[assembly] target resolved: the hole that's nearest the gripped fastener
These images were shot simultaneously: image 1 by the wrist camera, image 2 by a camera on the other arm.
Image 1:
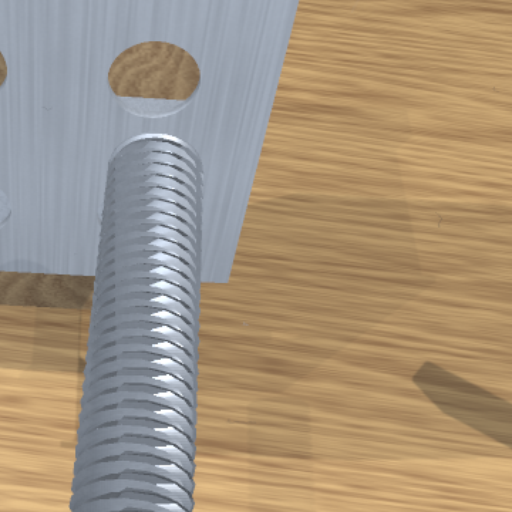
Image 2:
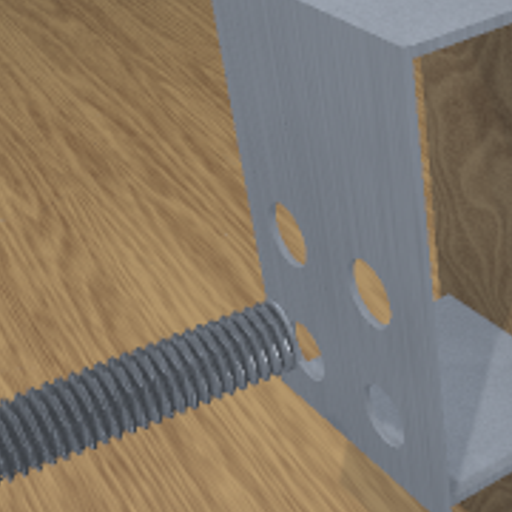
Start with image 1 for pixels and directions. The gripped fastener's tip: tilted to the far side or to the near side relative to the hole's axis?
far side
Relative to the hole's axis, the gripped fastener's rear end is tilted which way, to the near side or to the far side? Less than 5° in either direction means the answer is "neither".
neither
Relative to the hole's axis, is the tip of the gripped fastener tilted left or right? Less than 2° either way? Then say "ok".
right
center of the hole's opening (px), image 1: (154, 81)
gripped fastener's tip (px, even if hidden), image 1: (155, 167)
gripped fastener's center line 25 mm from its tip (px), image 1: (149, 256)
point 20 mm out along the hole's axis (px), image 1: (154, 143)
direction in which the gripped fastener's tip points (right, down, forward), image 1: [0.07, -0.81, 0.58]
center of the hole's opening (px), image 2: (368, 293)
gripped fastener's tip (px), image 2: (283, 333)
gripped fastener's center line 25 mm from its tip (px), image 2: (193, 367)
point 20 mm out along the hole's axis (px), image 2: (305, 322)
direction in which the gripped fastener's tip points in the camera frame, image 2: [0.83, -0.34, 0.43]
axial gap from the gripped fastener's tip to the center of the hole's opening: 26.9 mm
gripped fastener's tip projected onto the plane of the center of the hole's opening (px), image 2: (368, 294)
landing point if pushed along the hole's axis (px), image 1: (154, 81)
